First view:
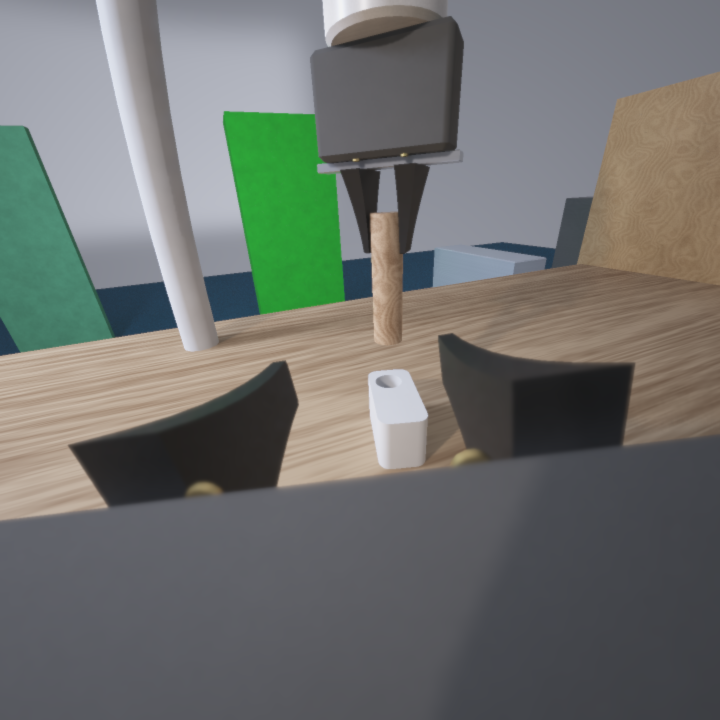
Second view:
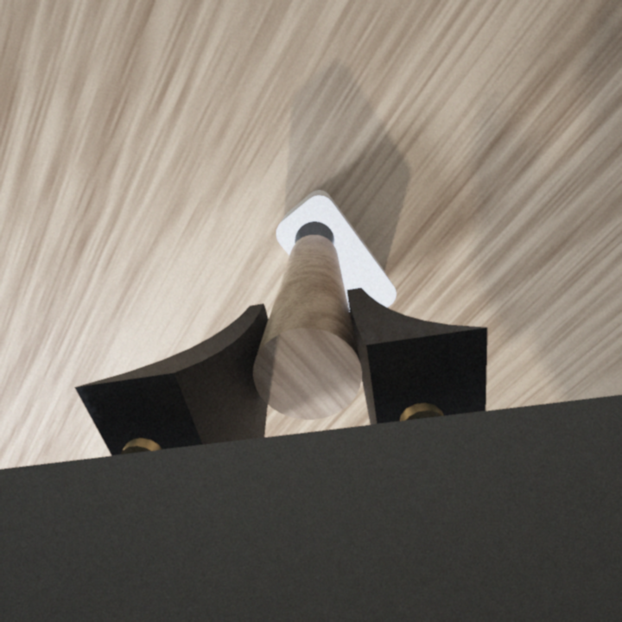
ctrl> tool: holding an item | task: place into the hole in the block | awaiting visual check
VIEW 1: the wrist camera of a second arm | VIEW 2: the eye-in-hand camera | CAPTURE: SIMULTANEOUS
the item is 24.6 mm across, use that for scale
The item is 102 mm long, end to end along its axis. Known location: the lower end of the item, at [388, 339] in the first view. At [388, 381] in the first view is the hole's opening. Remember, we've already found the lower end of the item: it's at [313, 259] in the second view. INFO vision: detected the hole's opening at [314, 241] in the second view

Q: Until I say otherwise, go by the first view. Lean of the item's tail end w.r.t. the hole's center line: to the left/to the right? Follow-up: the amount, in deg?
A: 0°
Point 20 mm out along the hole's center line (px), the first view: [388, 362]
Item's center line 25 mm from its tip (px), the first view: [387, 312]
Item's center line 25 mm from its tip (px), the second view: [313, 274]
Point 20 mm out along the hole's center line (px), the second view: [314, 249]
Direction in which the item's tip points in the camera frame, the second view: [0.04, -0.39, 0.92]
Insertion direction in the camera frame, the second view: [0.04, -0.39, 0.92]
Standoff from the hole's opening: 42.5 mm
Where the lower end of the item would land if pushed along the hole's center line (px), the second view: [314, 241]
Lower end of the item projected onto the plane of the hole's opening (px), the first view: [388, 381]
